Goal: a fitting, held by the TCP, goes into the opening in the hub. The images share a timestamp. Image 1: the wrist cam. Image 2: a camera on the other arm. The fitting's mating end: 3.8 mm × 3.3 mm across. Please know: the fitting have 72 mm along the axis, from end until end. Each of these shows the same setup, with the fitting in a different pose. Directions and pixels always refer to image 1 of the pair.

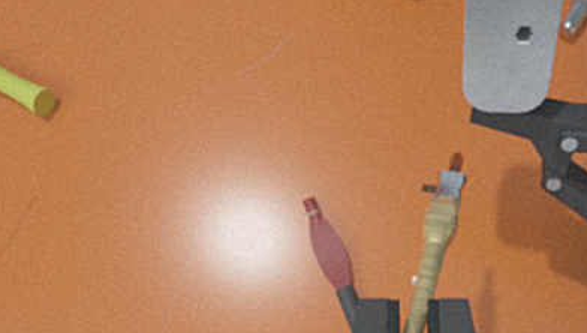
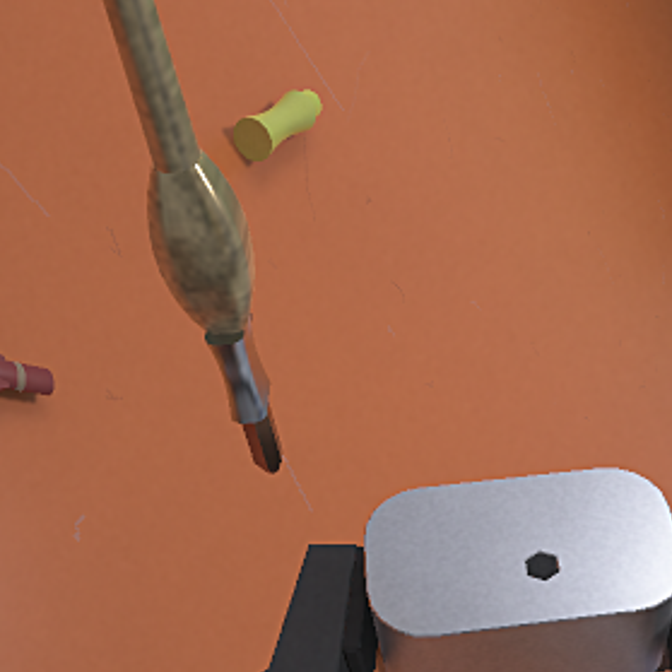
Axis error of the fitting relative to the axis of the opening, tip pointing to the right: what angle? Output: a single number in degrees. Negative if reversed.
4

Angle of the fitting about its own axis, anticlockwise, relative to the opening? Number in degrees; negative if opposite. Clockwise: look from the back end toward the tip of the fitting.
-2

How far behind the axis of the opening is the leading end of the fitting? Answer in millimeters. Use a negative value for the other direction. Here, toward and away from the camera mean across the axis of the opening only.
31.6

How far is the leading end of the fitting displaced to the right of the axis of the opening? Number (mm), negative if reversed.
-14.9

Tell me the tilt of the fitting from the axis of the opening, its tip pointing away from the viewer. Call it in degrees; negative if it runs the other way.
0
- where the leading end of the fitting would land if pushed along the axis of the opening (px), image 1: (460,141)

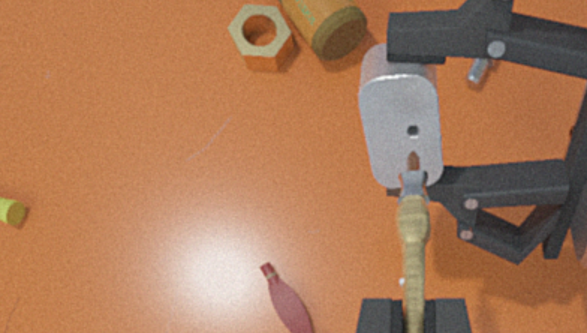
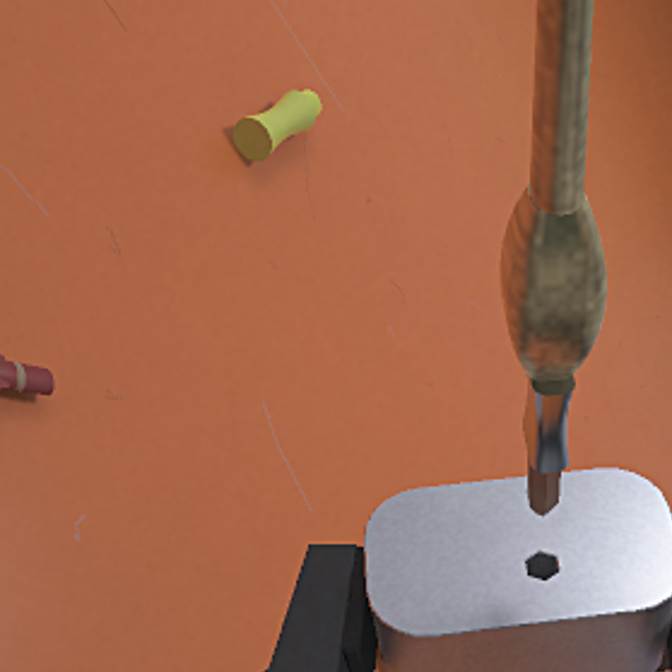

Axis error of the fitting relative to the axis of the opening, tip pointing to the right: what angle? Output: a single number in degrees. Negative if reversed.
0

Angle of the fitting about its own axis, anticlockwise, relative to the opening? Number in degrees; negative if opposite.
0

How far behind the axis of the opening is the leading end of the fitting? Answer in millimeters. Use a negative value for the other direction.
0.2

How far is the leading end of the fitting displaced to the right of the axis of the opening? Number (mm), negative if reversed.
0.0

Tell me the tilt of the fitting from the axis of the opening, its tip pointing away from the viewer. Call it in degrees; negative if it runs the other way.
0
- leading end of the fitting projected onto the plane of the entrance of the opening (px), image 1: (413,131)

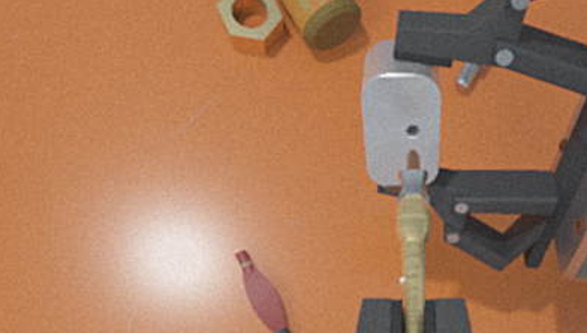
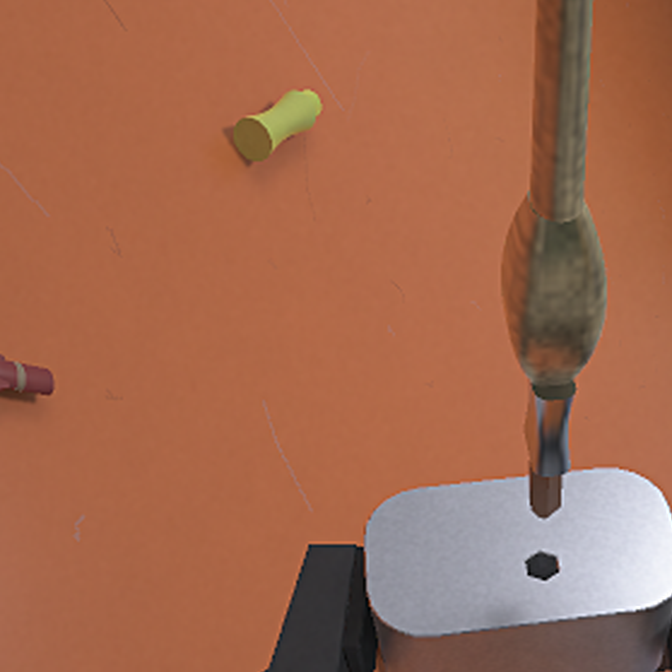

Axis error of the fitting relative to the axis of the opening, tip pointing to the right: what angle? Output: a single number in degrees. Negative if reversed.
0

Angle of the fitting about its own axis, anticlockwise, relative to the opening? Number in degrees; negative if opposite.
0

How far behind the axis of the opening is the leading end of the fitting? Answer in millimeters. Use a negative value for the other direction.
0.0

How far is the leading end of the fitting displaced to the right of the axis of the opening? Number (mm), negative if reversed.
0.0

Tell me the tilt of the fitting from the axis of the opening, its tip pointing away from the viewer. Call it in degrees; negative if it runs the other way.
0
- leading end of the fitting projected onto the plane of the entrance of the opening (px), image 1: (412,131)

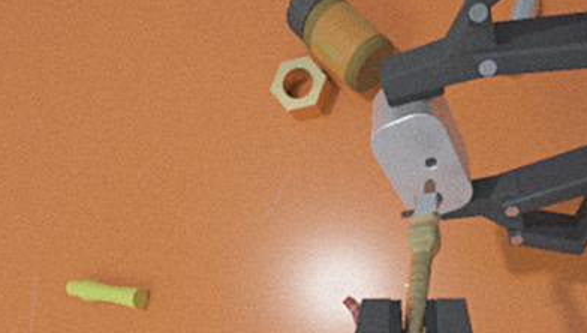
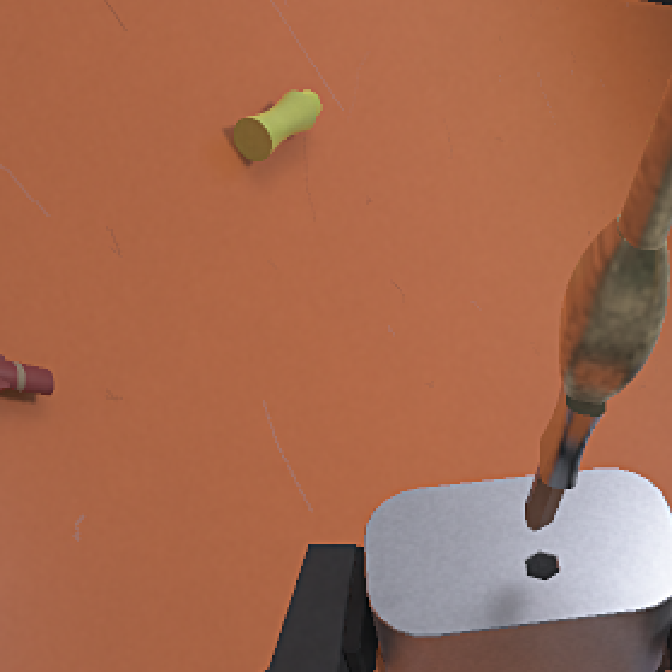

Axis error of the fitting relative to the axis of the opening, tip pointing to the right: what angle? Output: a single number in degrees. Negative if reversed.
5

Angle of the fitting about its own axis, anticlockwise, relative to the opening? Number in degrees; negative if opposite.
-10

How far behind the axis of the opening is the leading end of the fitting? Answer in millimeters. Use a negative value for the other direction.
1.2

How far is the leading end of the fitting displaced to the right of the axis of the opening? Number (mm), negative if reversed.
-0.6

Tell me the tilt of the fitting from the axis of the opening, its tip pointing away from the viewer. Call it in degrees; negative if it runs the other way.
12
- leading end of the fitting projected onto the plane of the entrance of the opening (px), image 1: (429,166)

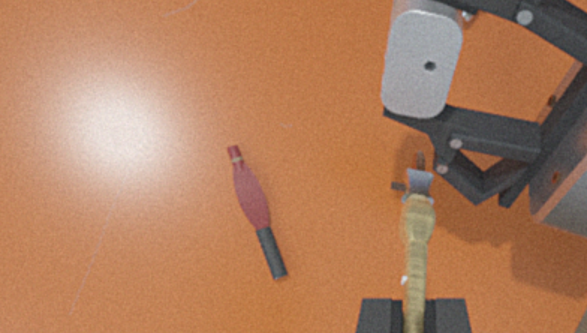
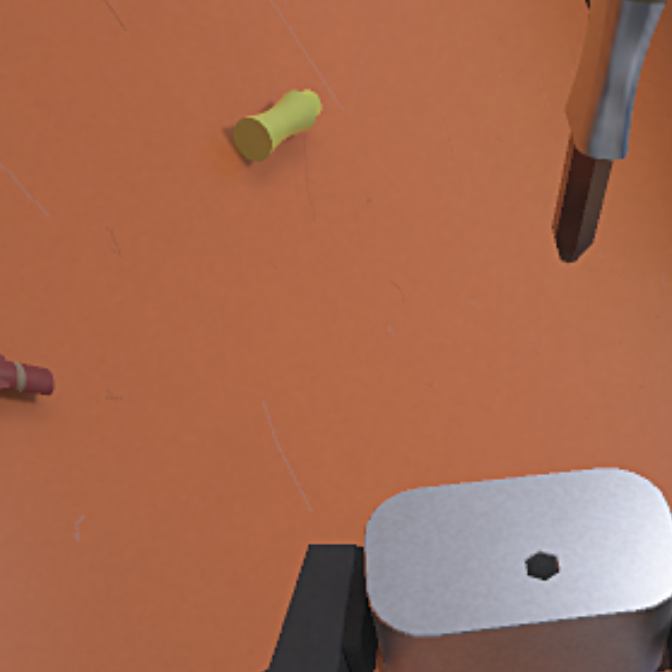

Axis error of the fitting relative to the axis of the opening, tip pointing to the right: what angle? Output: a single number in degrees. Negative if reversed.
-1

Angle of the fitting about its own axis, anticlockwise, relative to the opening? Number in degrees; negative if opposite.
-2

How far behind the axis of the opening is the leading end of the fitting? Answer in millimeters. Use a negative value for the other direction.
-2.0

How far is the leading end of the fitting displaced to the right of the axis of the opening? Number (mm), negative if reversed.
-2.1

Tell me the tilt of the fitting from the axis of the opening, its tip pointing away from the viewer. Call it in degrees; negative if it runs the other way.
9
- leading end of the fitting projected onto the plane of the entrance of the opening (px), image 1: (424,61)

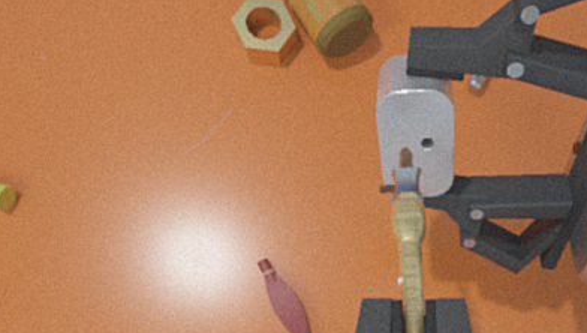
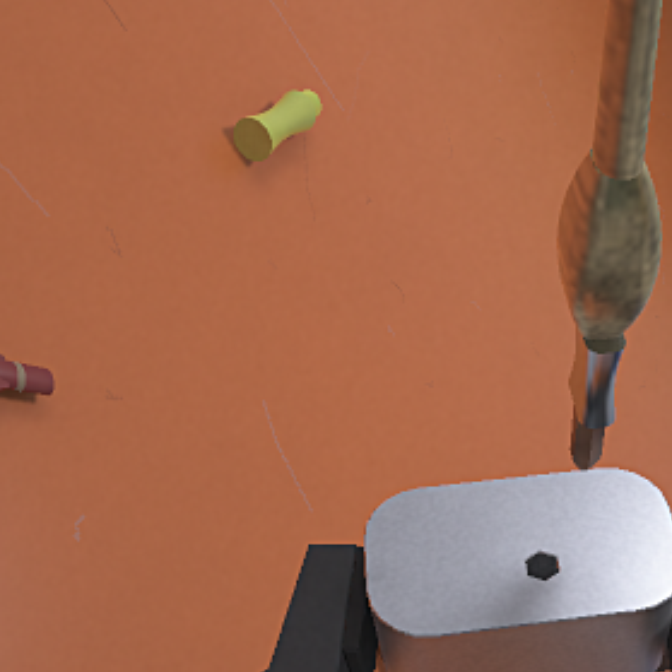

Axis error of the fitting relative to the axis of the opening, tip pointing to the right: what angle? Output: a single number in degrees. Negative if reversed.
-2

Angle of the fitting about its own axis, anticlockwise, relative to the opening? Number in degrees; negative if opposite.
1

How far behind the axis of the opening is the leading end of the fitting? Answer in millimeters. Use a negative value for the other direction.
-5.7

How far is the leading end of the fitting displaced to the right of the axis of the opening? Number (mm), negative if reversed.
-6.6

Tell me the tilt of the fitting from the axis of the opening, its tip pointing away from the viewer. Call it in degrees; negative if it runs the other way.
0
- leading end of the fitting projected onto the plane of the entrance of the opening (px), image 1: (405,128)
